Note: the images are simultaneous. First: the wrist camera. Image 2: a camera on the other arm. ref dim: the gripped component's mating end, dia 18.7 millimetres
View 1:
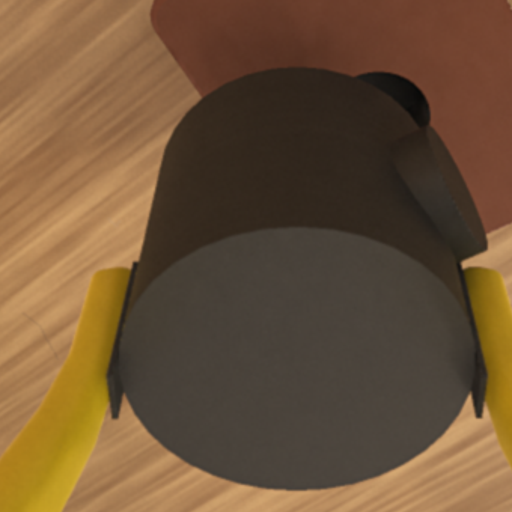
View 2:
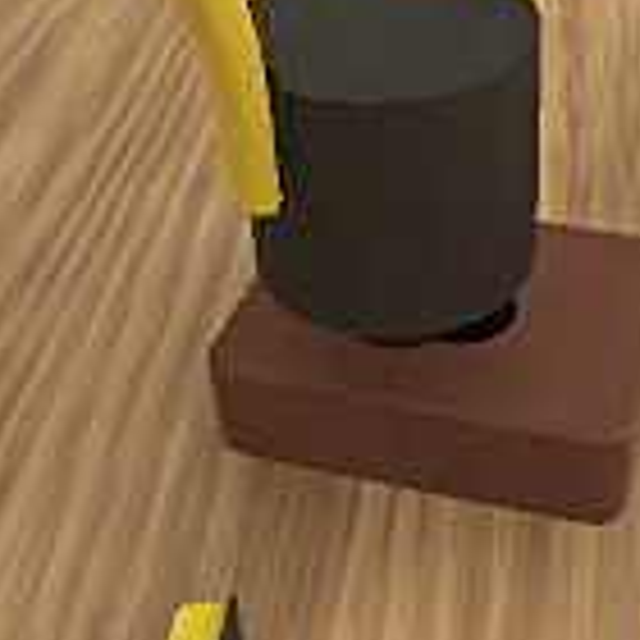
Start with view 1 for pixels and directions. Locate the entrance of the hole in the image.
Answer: (376,119)
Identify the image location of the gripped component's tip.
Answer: (297,141)
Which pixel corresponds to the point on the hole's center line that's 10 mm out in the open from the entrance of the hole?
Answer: (380,146)
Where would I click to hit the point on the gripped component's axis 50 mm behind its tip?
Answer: (297,323)
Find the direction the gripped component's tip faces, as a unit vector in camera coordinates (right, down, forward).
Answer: [0.00, -0.48, 0.88]
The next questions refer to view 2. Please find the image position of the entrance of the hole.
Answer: (461,307)
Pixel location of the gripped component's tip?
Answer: (400,316)
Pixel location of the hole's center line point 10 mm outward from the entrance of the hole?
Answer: (460,266)
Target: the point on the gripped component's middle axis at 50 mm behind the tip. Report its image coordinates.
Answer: (386,74)
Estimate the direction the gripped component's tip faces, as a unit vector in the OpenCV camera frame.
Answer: [0.02, 0.74, 0.67]
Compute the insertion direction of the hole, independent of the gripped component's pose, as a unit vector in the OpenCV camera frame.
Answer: [0.02, 0.74, 0.67]
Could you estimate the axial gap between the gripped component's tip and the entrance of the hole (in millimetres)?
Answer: 7.4 mm
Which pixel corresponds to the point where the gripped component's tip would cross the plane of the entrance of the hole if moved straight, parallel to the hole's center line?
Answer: (402,347)
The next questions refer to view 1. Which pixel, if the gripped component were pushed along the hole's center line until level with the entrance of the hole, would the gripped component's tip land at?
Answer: (297,121)
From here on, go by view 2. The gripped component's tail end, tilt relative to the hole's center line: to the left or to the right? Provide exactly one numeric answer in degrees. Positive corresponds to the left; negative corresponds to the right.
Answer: 0
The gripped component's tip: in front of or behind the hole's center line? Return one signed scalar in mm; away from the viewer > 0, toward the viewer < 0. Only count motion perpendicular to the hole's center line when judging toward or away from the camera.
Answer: -10.9
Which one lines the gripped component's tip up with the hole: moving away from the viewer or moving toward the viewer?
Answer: Away
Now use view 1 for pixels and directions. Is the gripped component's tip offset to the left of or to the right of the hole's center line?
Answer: Left
